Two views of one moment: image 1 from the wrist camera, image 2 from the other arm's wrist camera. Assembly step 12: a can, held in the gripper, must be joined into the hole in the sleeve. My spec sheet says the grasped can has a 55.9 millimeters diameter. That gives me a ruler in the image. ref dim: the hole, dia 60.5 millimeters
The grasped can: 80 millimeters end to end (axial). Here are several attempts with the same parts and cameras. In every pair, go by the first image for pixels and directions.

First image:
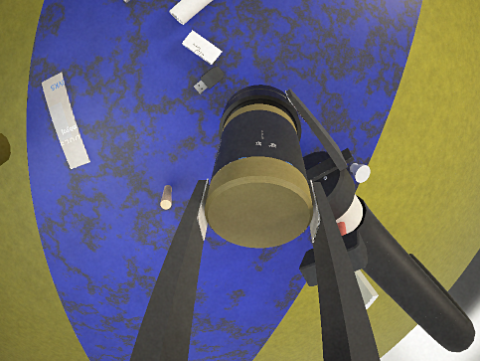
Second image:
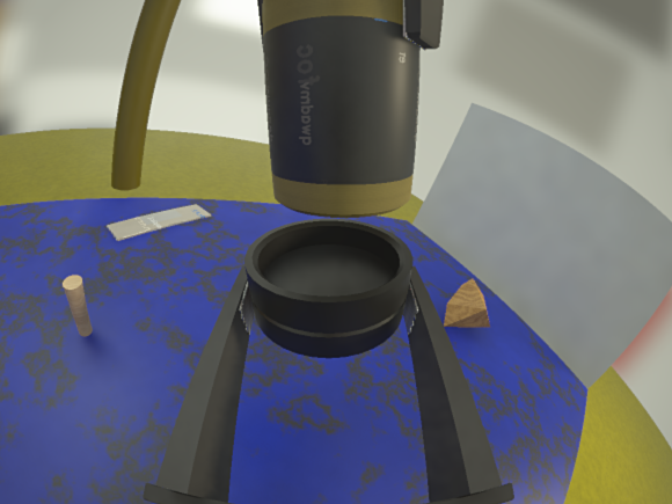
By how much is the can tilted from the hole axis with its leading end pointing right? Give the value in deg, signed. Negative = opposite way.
-0.3
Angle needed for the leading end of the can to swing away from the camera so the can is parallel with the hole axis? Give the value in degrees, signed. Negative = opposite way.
1.8

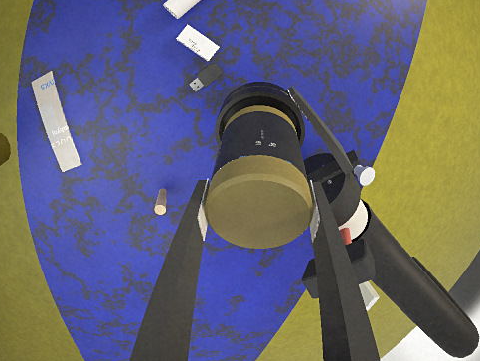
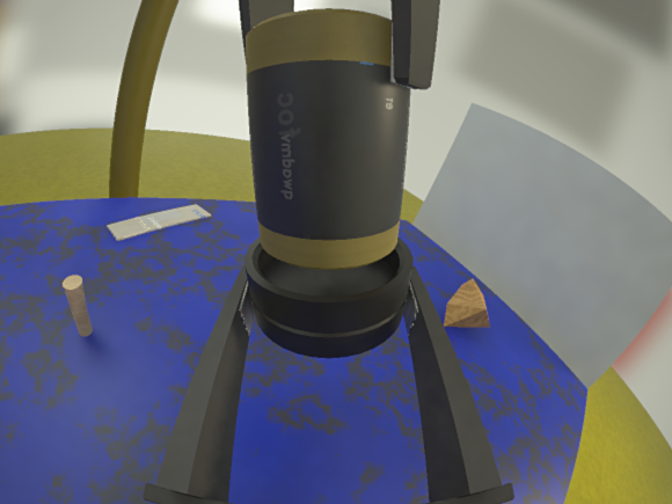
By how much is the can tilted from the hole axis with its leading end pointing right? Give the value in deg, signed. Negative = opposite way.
0.0
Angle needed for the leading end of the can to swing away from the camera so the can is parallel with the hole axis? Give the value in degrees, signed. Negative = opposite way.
0.0

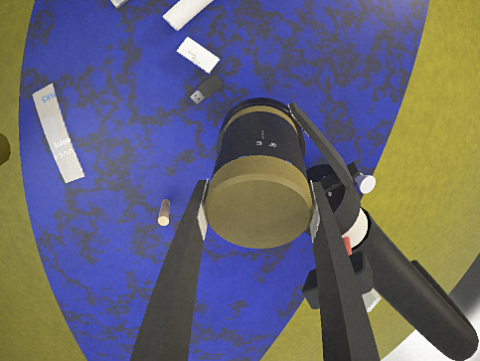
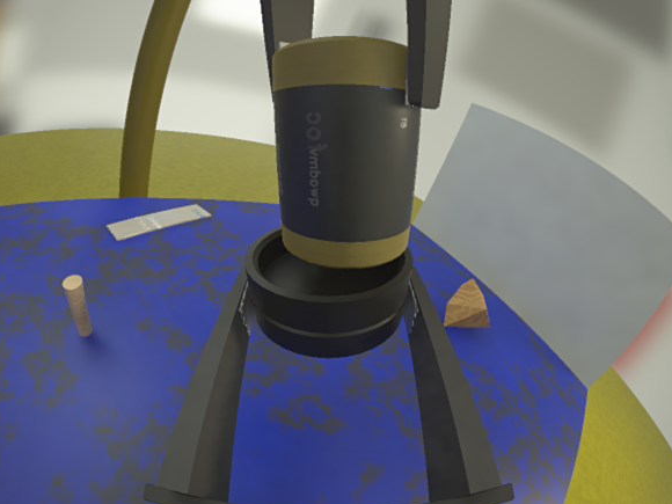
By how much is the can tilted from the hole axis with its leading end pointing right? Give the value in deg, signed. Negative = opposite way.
0.3
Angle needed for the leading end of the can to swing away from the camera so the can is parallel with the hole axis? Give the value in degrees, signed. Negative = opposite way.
0.0

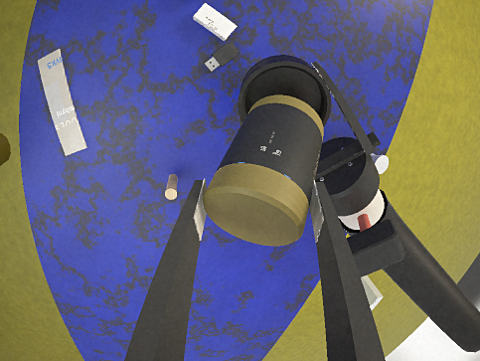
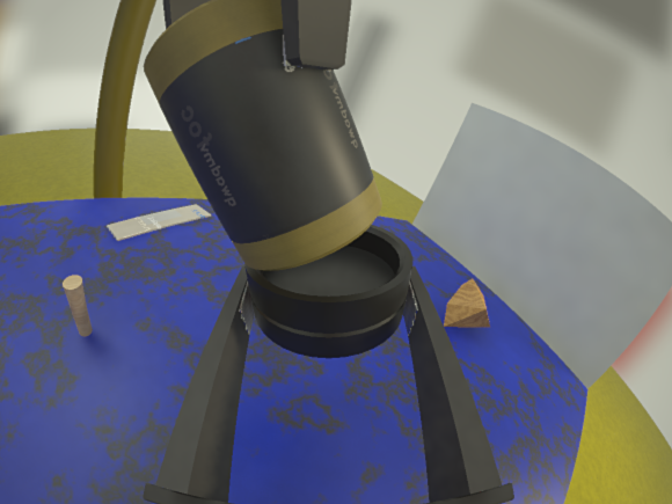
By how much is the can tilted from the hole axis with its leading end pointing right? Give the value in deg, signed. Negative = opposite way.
19.2
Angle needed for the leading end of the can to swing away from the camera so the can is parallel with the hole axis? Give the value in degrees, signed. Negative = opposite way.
8.9
